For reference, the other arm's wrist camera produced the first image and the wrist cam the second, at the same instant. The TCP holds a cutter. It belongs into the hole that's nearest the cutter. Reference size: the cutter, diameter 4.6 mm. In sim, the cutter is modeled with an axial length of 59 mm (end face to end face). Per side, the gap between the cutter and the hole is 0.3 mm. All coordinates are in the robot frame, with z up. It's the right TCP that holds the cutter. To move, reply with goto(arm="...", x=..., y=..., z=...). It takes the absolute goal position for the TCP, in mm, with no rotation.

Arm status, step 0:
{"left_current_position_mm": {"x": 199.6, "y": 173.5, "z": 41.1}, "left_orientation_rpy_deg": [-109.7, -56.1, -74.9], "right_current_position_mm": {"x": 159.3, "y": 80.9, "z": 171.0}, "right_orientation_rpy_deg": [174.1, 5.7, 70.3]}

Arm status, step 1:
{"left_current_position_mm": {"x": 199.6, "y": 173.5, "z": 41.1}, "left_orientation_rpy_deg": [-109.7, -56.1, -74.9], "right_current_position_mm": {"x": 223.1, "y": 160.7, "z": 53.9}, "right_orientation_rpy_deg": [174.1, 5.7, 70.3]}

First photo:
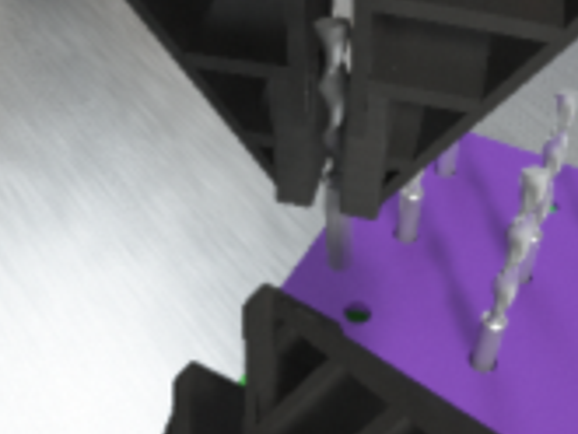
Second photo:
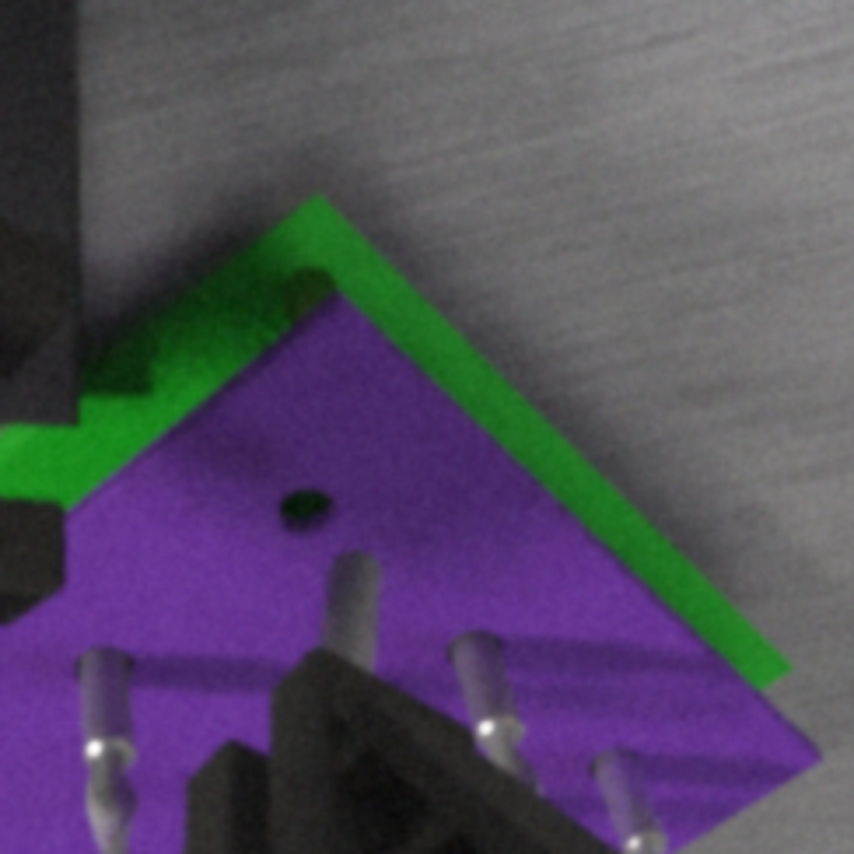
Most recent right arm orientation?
[174.1, 5.7, 70.3]

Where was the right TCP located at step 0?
{"x": 159.3, "y": 80.9, "z": 171.0}

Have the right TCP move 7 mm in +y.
goto(arm="right", x=223.1, y=167.7, z=53.9)
